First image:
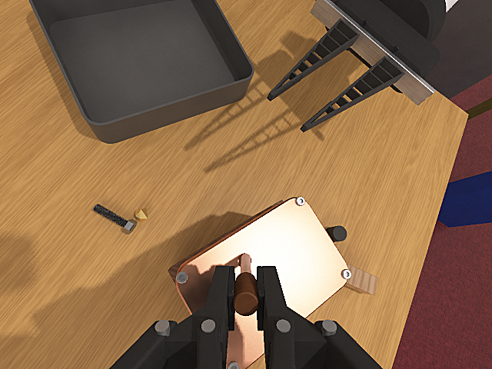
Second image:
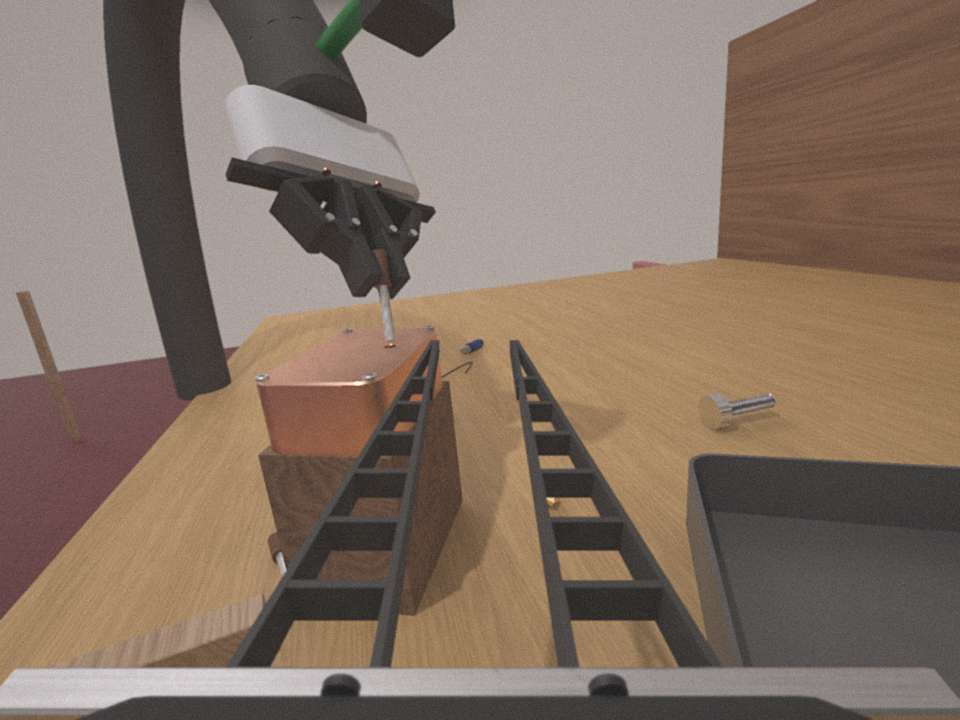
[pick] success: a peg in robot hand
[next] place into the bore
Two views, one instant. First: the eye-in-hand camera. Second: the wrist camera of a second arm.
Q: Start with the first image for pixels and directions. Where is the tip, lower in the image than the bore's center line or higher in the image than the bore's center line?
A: higher

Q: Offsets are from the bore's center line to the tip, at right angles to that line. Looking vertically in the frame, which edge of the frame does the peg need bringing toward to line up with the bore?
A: The bottom edge

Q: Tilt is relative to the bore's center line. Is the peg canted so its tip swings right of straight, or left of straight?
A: Right

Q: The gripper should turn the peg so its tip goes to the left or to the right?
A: So the tip goes to the left.

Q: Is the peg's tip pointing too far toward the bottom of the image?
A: No

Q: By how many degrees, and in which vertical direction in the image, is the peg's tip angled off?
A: 20° up
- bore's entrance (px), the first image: (244, 260)
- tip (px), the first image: (245, 258)
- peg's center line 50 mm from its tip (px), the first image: (245, 304)
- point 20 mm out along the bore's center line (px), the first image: (253, 261)
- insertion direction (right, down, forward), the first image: [-0.24, 0.25, 0.94]
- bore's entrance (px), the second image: (390, 345)
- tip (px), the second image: (390, 340)
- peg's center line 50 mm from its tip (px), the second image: (377, 252)
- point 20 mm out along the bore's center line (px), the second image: (384, 309)
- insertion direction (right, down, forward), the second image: [0.09, 0.95, 0.29]
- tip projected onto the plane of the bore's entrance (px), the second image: (391, 346)
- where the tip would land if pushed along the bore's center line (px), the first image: (244, 258)

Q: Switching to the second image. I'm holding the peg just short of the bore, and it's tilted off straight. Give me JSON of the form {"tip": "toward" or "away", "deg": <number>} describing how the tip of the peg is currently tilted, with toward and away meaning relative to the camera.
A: {"tip": "toward", "deg": 24}

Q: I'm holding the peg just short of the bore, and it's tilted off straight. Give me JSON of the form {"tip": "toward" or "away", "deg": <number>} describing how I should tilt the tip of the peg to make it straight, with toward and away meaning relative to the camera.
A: {"tip": "away", "deg": 24}
